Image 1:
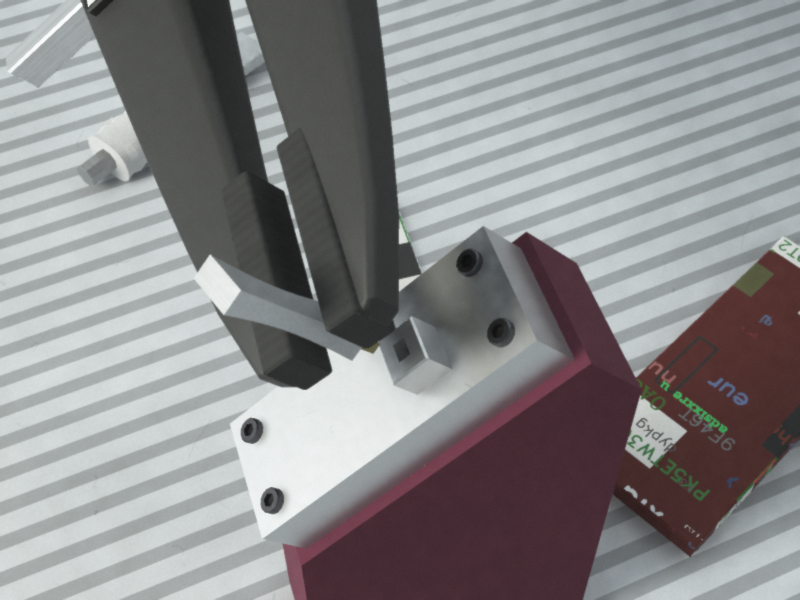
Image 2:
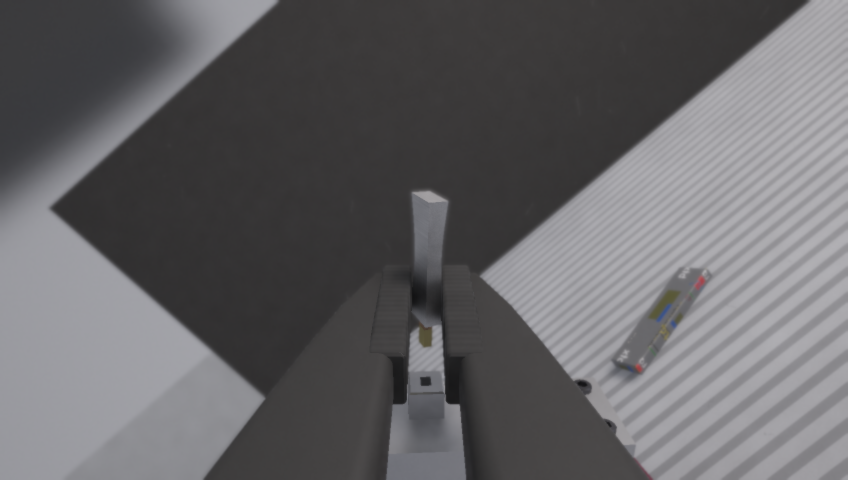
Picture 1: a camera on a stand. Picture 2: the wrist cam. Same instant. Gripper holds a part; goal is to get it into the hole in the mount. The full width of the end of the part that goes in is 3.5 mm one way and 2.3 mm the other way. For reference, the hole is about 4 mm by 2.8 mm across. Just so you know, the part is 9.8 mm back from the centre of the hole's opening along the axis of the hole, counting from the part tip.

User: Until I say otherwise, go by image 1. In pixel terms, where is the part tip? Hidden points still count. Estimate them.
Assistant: [372, 343]
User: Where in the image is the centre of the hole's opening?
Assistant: [401, 349]
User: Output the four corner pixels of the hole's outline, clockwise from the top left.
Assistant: [392, 345], [403, 337], [410, 354], [399, 362]
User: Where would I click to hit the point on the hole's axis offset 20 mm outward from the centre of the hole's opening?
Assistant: [331, 319]
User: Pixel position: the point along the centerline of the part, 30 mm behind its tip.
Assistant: [255, 298]
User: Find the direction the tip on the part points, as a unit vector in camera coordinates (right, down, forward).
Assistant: [0.62, 0.27, 0.74]
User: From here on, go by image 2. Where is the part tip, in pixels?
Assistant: [425, 344]
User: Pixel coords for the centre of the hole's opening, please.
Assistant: [425, 381]
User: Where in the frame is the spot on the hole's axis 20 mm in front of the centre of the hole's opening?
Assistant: [426, 311]
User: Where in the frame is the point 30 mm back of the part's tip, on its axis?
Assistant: [428, 231]
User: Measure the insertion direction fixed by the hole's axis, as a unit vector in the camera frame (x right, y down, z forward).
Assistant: [-0.01, 0.94, 0.34]
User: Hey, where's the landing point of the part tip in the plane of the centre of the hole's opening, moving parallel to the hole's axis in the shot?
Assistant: [424, 376]
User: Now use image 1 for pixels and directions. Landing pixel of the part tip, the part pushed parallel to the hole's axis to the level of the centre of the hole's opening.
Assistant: [405, 357]
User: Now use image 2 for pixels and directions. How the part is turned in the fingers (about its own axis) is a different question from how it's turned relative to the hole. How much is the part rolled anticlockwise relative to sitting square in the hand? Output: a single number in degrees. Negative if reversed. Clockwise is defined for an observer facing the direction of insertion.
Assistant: 23
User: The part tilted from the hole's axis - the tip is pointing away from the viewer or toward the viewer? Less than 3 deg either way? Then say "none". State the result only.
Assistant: none
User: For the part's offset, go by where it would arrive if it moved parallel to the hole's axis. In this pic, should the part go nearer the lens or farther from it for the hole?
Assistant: Nearer
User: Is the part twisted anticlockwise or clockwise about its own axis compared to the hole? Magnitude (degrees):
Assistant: anticlockwise, 19 deg
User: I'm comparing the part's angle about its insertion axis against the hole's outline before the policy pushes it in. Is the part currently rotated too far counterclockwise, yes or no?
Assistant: Yes.
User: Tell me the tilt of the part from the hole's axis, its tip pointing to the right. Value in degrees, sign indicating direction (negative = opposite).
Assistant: -1
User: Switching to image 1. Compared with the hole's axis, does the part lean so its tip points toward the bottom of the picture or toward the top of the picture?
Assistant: up
